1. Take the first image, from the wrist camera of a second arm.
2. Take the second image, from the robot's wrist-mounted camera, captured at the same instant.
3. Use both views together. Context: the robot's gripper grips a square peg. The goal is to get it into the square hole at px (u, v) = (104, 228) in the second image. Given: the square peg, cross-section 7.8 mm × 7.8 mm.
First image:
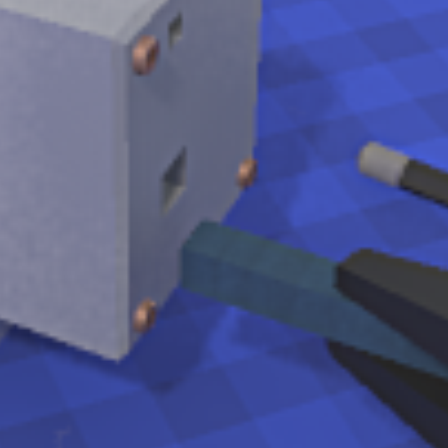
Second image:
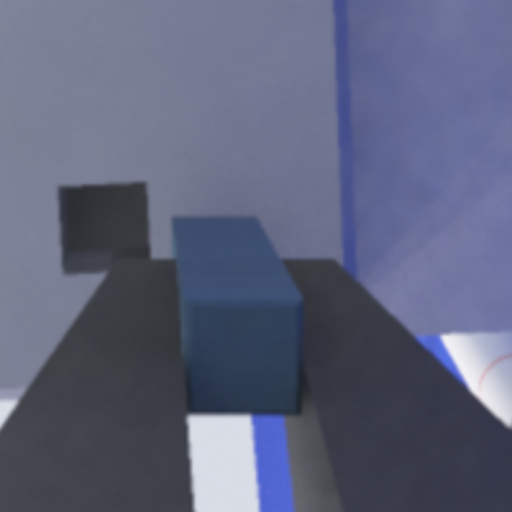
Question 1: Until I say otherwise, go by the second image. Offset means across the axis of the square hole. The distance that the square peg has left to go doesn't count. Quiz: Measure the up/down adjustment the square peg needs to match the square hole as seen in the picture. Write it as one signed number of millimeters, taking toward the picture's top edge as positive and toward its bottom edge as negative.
+2.3 mm
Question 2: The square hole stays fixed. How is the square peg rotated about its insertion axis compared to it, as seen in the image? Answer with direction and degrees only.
clockwise 3 degrees
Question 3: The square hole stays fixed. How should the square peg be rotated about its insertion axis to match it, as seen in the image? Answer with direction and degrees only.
counterclockwise 3 degrees
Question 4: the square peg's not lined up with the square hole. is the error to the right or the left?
to the right
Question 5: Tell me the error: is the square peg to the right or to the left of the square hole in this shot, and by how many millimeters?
To the right, 10.1 millimeters
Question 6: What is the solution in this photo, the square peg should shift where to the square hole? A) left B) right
A
